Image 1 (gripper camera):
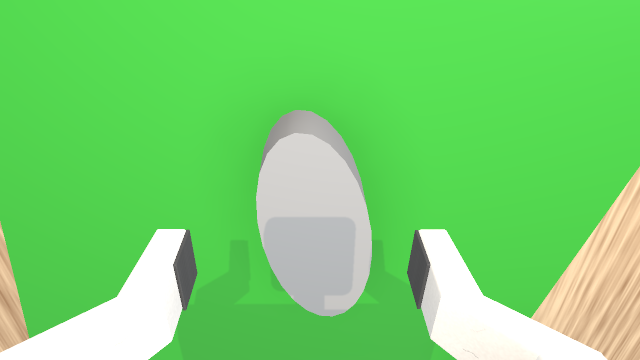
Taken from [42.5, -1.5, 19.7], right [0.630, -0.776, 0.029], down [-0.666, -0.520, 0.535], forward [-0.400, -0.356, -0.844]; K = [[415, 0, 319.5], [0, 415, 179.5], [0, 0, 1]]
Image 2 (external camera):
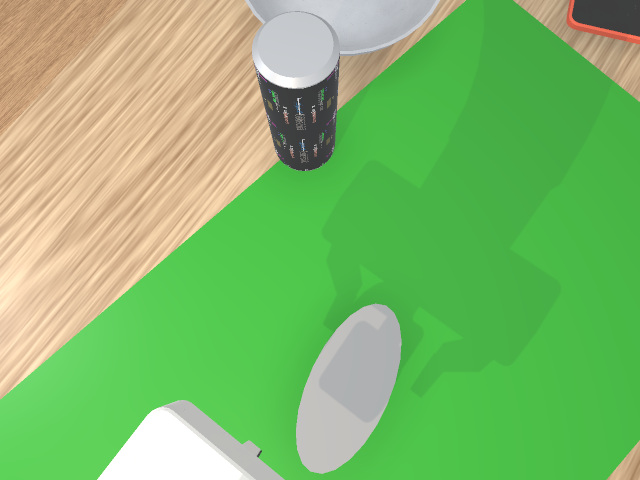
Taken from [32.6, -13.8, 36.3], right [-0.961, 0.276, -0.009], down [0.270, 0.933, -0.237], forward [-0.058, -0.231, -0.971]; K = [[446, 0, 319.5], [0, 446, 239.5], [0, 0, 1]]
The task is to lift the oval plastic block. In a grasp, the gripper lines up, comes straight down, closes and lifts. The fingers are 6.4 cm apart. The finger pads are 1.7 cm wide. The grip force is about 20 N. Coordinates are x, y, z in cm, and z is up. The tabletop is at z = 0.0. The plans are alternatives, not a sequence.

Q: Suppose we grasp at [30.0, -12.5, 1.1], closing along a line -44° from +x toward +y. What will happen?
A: It's held firmly, and lifts cleanly.

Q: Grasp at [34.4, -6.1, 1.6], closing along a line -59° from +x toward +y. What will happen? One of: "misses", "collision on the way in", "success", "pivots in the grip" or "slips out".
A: collision on the way in

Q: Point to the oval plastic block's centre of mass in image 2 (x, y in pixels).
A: [348, 383]

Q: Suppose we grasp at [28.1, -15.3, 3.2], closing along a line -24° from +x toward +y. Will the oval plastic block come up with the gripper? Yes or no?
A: No

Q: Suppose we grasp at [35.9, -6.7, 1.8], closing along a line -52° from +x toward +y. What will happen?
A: It slips out as the fingers close.

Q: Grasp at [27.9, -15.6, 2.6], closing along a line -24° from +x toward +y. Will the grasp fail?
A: Yes

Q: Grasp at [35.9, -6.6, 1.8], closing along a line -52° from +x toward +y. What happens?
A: It slips out as the fingers close.

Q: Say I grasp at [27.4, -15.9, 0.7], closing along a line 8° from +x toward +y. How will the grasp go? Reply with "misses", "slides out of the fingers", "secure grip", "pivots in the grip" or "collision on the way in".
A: collision on the way in
